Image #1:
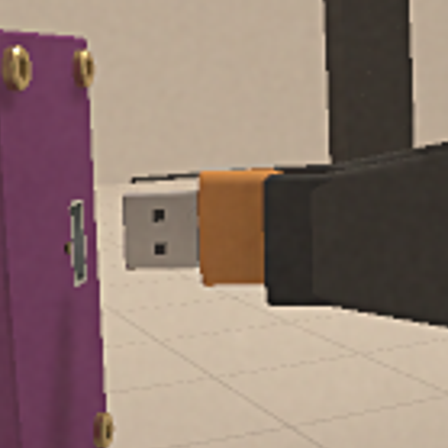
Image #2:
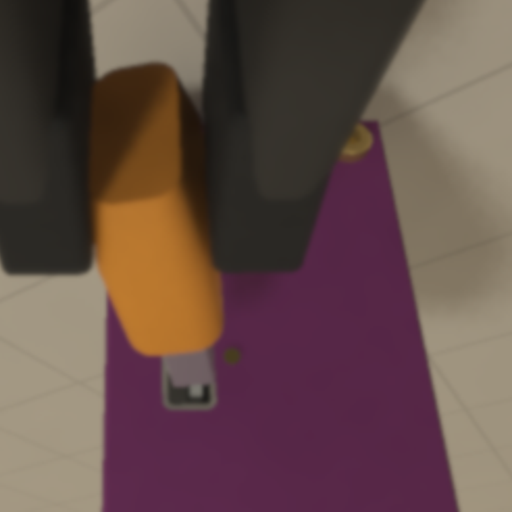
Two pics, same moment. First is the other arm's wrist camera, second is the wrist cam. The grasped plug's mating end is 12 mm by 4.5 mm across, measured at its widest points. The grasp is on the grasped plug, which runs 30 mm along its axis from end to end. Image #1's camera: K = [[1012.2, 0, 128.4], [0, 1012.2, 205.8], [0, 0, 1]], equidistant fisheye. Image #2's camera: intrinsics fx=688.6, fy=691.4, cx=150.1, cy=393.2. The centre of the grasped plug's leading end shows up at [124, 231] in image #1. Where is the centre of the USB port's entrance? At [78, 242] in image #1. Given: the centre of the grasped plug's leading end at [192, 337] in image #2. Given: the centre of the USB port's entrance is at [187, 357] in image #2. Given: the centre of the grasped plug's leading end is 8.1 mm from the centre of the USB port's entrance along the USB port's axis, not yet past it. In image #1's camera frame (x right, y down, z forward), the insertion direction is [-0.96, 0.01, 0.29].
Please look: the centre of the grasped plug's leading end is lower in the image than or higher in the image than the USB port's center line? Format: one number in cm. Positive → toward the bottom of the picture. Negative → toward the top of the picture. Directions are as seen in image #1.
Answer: -0.18
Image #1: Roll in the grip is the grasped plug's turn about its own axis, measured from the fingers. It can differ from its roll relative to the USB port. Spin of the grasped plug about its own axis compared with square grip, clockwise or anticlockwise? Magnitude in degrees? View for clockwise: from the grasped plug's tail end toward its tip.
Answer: 0 degrees
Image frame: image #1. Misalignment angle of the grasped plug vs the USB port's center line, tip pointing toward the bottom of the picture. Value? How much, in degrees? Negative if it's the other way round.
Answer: +1
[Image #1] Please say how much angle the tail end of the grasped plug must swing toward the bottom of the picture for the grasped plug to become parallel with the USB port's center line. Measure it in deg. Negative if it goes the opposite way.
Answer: +1
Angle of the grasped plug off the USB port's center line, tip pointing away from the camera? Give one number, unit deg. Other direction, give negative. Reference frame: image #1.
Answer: -11
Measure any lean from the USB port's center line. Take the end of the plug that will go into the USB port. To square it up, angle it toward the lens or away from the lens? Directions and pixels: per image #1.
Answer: Away from the lens
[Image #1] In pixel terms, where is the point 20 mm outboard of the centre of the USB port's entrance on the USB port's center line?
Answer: [198, 242]
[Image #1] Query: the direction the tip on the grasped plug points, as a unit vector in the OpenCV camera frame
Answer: [-0.99, 0.03, 0.11]
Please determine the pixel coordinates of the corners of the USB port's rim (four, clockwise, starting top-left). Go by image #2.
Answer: [166, 313], [206, 313], [211, 404], [168, 405]
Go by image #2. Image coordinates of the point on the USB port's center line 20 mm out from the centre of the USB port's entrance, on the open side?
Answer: [196, 256]
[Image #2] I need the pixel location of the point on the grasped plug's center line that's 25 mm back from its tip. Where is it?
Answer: [147, 174]
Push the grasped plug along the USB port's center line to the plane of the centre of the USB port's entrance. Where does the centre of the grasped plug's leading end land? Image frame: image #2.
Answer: [189, 371]
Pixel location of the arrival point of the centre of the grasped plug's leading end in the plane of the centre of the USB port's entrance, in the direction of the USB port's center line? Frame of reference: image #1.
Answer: [77, 231]
